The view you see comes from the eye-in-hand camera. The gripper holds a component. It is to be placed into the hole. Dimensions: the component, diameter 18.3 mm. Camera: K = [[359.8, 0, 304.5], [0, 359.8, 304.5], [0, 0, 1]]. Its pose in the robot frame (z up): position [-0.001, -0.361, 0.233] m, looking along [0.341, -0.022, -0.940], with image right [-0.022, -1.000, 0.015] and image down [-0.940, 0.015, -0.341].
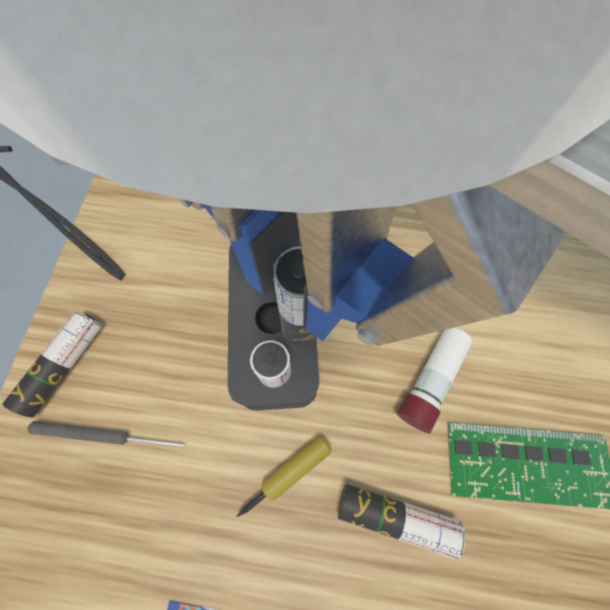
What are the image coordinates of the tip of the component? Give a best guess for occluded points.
(300, 327)
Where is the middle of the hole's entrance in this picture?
(271, 317)
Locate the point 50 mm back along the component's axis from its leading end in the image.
(300, 288)
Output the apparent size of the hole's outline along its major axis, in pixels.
34 px
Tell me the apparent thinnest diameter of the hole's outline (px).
32 px
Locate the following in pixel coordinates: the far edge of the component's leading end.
(297, 309)
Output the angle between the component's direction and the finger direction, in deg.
0.3 deg
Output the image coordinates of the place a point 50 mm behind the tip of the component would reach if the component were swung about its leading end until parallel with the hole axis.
(300, 288)
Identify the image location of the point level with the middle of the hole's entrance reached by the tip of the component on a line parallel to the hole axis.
(300, 337)
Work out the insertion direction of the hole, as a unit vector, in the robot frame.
[0.00, 0.00, -1.00]
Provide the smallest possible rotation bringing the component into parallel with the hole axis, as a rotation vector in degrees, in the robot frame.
[0, 0, 0]
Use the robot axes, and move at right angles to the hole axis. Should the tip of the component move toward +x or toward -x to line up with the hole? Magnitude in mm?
+x, 12.0 mm
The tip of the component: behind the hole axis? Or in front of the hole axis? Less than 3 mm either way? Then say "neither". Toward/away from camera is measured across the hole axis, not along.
in front
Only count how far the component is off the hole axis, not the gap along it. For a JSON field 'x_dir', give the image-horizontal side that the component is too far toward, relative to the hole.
right
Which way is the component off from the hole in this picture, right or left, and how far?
Right, 14.2 mm
